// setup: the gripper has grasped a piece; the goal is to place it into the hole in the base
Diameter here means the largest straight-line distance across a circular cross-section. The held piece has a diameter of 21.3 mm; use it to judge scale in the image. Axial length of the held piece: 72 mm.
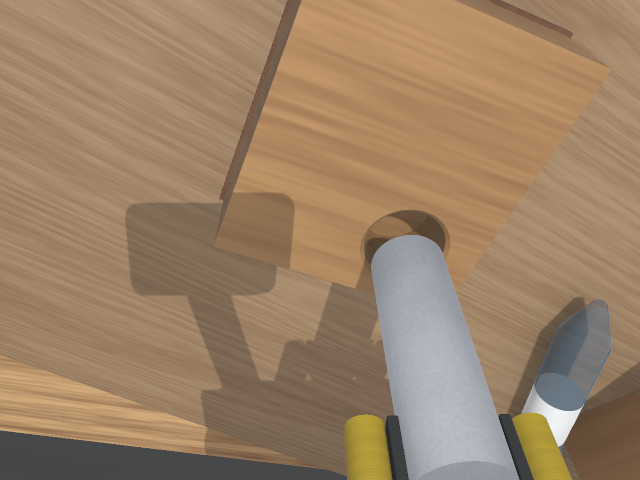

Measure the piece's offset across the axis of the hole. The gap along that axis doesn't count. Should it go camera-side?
Yes.
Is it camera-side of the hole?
No.
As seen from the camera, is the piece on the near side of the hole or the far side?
far
